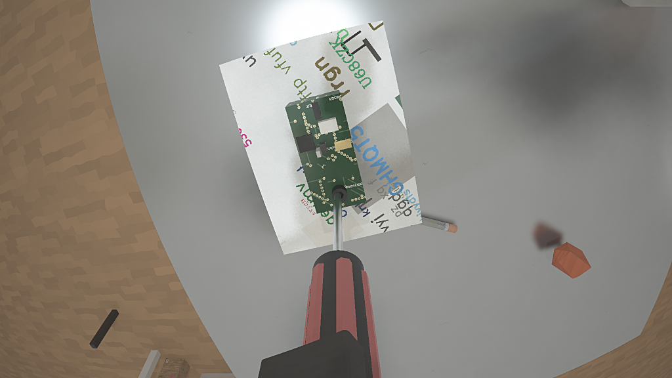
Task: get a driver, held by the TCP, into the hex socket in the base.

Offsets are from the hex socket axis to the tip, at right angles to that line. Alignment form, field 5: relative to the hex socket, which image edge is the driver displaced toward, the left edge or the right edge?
Left edge
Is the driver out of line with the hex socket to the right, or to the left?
left
